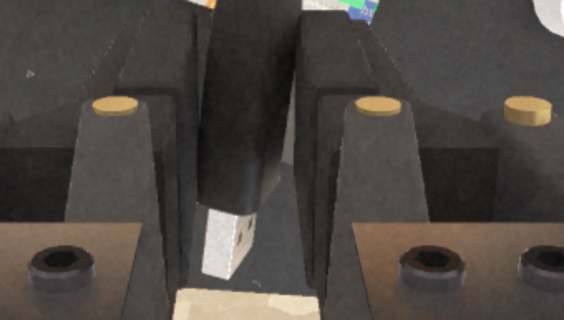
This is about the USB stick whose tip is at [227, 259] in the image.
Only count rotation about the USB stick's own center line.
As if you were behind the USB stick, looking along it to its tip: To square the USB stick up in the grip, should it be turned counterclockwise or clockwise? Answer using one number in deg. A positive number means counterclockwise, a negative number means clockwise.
18.2

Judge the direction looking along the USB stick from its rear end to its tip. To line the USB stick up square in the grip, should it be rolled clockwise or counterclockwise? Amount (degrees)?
counterclockwise, 18.2°

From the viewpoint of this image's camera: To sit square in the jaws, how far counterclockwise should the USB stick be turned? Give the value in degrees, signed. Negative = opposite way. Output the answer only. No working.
18.2

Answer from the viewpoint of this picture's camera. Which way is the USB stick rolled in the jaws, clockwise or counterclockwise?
clockwise
